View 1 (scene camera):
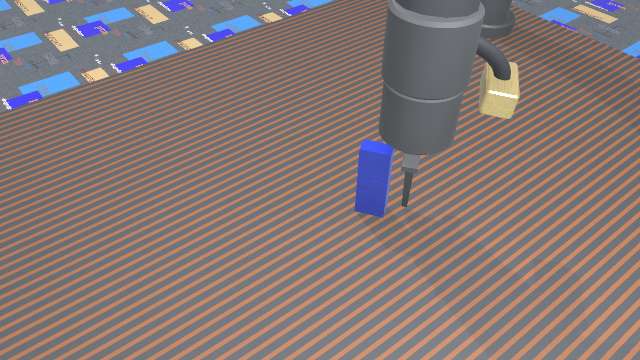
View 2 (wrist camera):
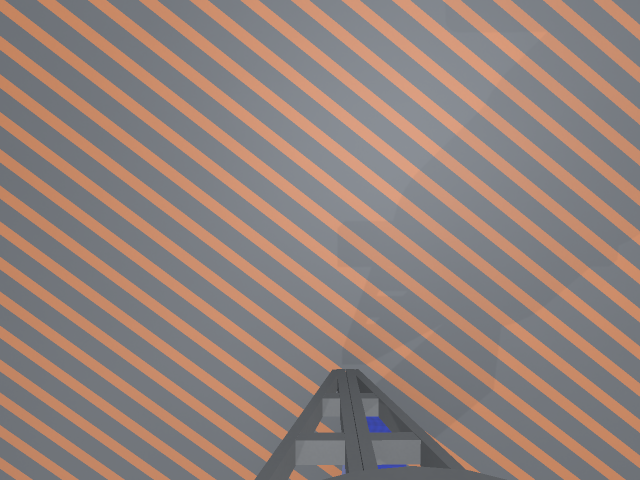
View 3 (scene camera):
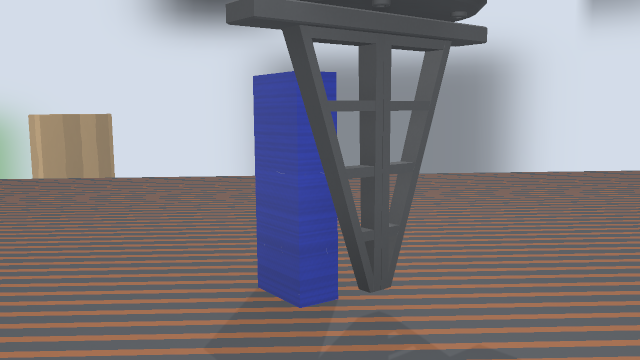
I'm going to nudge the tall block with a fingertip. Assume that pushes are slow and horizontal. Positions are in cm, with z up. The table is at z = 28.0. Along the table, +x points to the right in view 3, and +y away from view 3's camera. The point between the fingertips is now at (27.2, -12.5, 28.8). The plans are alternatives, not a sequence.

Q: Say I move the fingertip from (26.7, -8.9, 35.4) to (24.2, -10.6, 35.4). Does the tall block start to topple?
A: Yes

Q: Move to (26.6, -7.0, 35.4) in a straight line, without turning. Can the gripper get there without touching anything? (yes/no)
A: no

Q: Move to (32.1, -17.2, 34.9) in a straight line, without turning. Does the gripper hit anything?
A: No
